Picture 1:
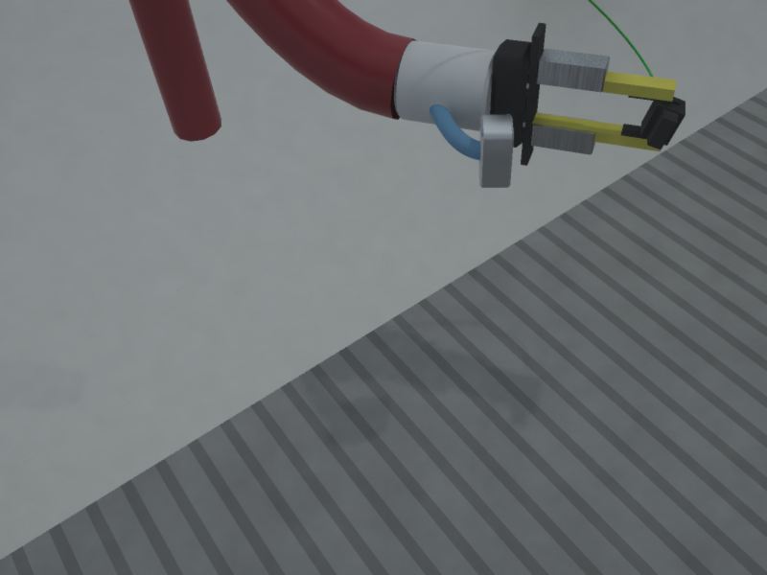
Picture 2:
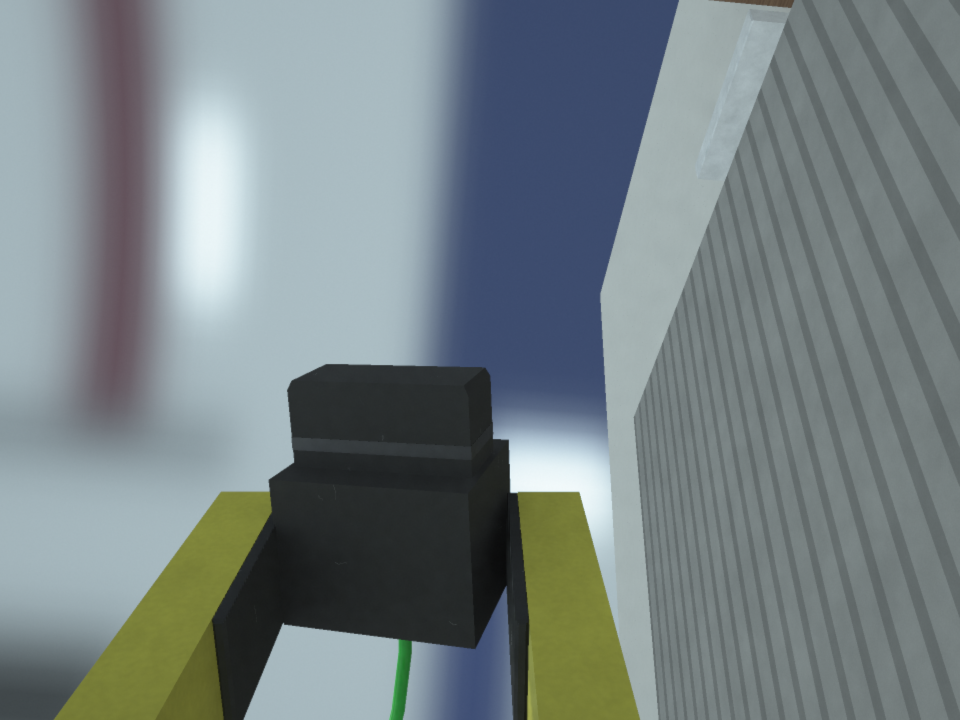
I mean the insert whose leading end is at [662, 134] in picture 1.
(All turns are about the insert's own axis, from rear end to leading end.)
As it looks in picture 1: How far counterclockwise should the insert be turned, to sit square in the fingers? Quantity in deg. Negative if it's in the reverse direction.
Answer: 16
